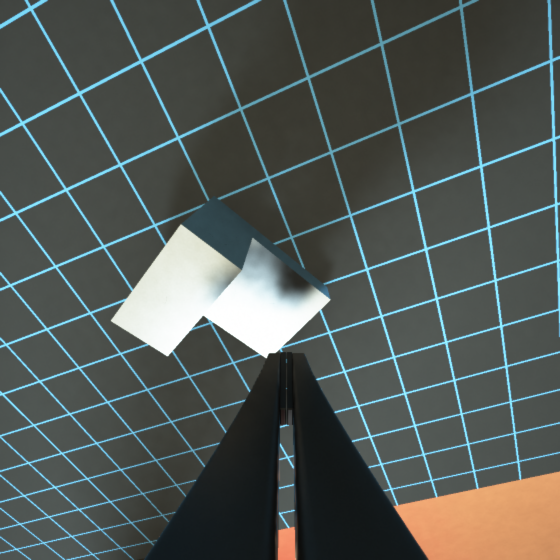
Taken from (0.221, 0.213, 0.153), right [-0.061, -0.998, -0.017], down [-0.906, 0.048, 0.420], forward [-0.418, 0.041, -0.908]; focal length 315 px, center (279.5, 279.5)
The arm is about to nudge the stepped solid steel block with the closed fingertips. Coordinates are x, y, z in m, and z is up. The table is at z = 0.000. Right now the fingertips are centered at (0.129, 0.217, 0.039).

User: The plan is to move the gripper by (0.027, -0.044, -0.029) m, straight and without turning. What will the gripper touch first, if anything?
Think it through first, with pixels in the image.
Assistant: Path of the gripper's tip: (286, 359) to (371, 274)
Height above the table: 0.039 m to 0.010 m
Nothing is in the way.
Answer: Nothing
